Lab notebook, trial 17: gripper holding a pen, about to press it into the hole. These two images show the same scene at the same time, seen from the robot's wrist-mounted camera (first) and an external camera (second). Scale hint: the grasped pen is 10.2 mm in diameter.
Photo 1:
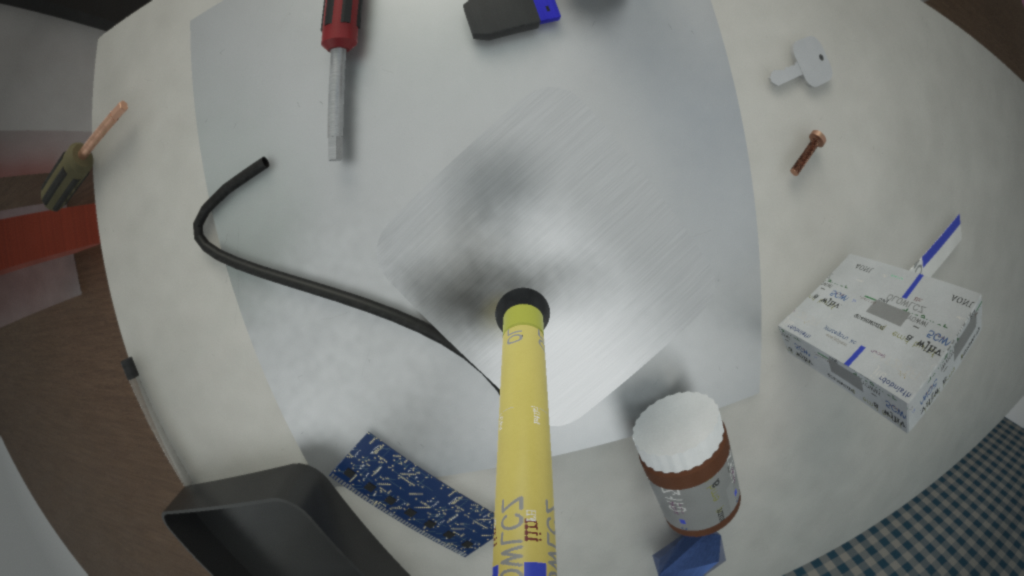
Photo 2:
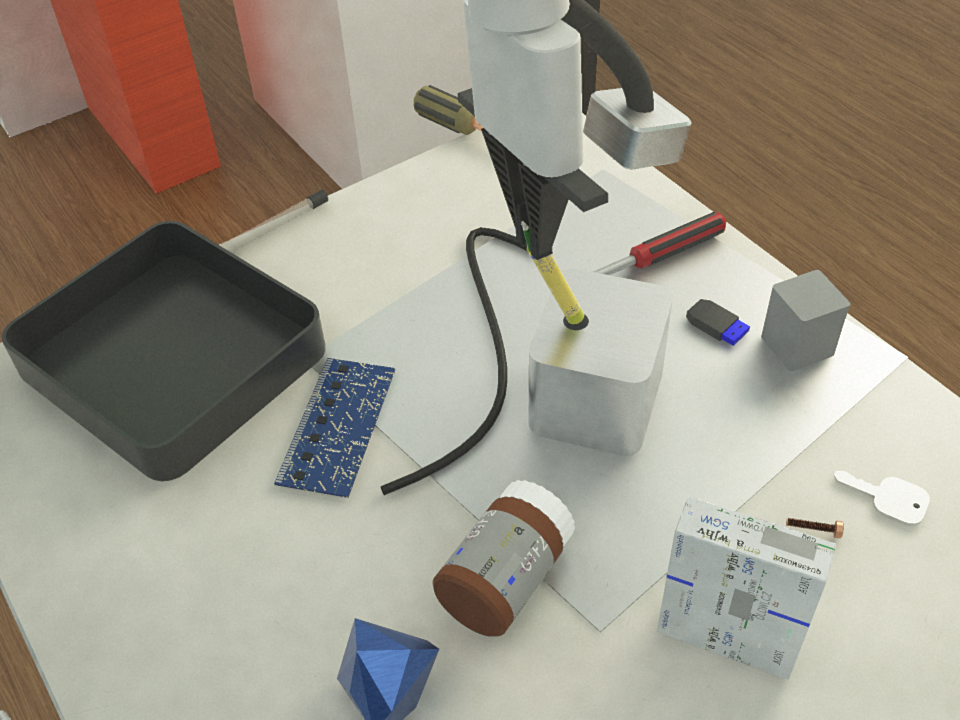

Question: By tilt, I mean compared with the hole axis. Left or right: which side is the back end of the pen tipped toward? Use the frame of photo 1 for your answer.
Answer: Left
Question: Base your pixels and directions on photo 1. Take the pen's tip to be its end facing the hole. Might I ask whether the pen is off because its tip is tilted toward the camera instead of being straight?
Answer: Yes
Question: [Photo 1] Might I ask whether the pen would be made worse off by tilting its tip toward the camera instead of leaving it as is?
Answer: Yes
